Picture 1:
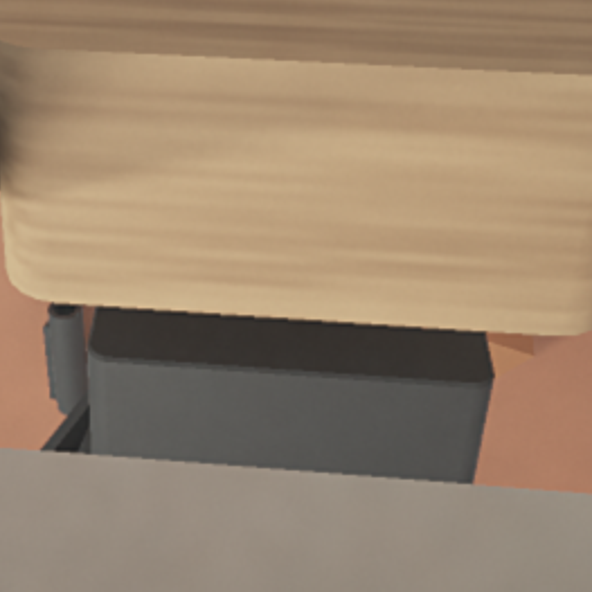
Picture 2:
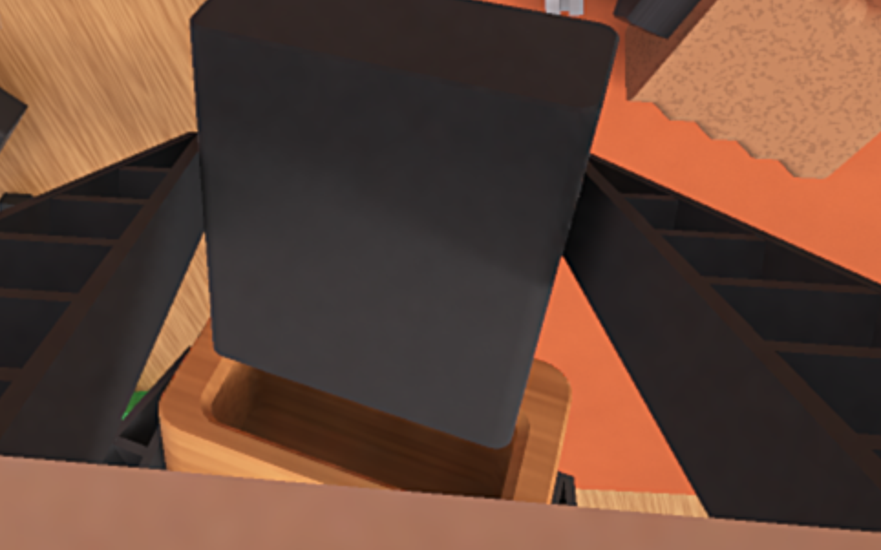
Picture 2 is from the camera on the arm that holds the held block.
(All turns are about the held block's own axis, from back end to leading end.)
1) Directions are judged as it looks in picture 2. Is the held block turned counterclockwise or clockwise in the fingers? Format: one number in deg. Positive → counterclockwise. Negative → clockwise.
-17
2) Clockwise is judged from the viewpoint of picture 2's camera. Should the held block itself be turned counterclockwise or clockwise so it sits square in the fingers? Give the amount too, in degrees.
17 degrees counterclockwise
